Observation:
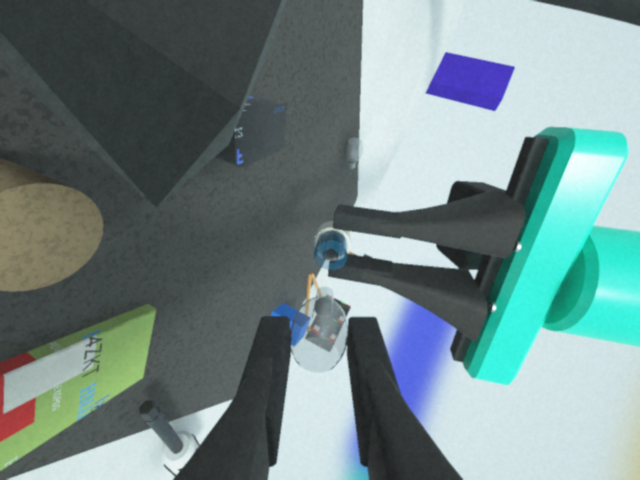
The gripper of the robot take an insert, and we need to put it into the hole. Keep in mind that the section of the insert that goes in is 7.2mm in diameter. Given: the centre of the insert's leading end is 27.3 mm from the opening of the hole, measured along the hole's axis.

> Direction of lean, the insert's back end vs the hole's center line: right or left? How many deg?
0°
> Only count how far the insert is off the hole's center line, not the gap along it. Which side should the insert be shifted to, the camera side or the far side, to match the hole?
The camera side, 4.0 mm.
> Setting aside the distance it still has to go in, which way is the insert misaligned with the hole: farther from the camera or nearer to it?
Farther
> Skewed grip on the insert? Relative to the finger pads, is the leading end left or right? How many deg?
right, 6°
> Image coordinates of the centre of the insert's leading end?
(325, 293)
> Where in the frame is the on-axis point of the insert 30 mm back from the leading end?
(317, 345)
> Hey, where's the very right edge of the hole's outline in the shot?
(338, 256)
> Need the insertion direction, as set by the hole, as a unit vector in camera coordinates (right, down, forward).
[0.09, -0.40, 0.91]
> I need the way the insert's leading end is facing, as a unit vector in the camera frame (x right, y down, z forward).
[0.10, -0.40, 0.91]
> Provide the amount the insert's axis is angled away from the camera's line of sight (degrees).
35°
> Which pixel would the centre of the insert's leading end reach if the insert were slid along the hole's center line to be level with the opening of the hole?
(329, 262)
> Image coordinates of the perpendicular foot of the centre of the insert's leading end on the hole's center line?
(326, 285)
